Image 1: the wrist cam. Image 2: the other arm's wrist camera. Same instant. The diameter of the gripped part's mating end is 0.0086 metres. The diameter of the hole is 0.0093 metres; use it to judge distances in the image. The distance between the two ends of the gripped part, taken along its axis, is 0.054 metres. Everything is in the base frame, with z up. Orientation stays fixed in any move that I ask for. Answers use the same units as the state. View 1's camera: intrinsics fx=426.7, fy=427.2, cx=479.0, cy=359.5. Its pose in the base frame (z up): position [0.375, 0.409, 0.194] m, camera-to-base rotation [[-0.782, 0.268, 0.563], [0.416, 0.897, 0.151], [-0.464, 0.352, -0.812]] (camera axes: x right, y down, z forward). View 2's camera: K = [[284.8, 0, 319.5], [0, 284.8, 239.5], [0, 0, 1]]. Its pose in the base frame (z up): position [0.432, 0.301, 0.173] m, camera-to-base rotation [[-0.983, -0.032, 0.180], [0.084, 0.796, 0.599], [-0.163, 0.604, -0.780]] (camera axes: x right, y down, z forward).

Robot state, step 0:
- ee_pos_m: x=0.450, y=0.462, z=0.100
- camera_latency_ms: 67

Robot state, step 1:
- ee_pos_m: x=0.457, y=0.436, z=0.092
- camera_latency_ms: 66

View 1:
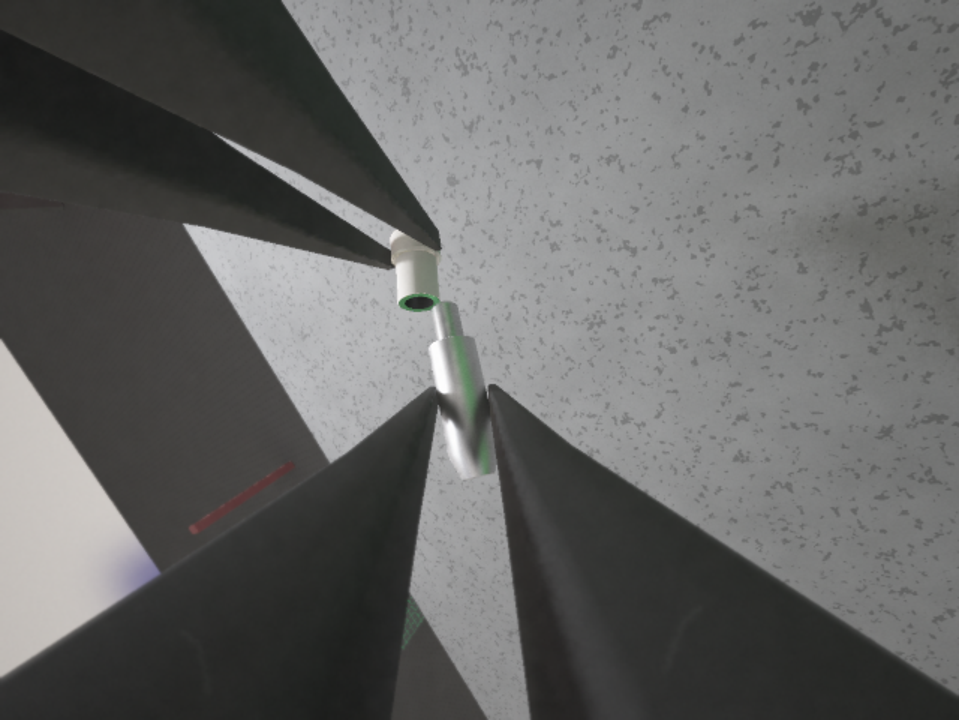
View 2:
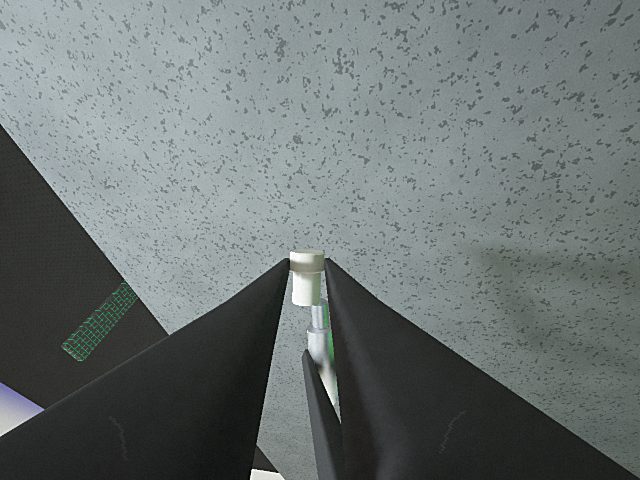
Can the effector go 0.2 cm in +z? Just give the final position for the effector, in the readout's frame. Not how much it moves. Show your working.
Now at x=0.457, y=0.436, z=0.092
Move by x=0.000, y=0.000, z=0.002
x: 0.457 + 0.000 = 0.457
y: 0.436 + 0.000 = 0.436
z: 0.092 + 0.002 = 0.094
Answer: x=0.457, y=0.436, z=0.094
